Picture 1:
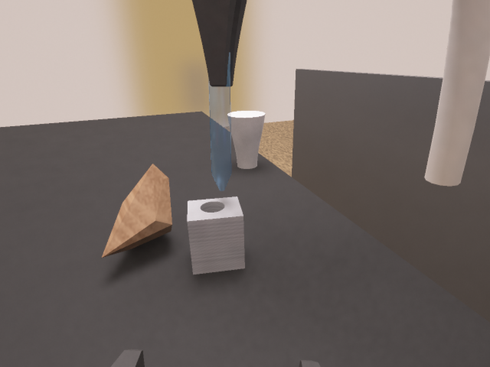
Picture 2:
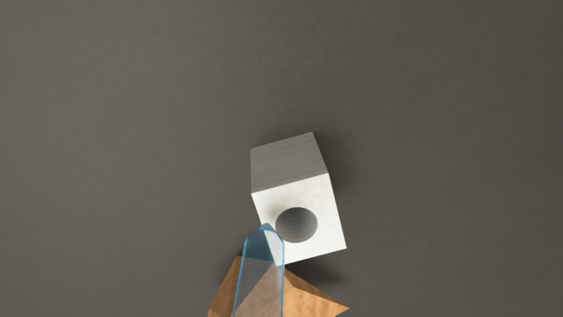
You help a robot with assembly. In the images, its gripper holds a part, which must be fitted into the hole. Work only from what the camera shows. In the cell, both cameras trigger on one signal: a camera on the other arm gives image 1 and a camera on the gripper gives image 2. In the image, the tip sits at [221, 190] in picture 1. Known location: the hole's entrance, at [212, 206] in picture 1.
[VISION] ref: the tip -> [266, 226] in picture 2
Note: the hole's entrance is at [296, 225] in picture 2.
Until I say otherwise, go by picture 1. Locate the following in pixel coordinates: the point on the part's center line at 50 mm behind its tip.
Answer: [220, 133]
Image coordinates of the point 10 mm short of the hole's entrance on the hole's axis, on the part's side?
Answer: [211, 196]
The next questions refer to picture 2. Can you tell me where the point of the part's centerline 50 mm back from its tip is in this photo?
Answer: [258, 307]
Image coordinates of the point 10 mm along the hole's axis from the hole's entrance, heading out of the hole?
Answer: [298, 237]
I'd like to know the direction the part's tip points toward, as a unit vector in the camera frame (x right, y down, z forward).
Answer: [0.02, -0.41, 0.91]
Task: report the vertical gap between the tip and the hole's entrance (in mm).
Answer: 8.9 mm
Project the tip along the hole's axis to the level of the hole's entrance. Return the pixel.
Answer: [265, 216]
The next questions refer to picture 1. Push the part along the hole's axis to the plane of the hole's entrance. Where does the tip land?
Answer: [222, 199]
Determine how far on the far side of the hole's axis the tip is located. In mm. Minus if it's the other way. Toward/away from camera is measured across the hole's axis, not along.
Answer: 13.2
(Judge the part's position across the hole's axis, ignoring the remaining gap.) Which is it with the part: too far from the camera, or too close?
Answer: Too far from the camera, 13.2 mm.
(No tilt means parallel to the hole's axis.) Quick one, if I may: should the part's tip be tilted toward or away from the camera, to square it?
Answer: Away
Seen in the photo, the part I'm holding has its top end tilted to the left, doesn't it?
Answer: No
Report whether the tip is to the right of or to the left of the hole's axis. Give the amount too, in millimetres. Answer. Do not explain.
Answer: Right, 9.1 mm
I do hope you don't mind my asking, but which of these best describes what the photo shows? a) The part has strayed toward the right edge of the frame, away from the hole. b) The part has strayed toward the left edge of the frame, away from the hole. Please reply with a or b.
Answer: a
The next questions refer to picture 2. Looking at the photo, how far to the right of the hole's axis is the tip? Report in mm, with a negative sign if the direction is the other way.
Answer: -14.1
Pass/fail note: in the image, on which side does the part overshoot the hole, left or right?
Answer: Left
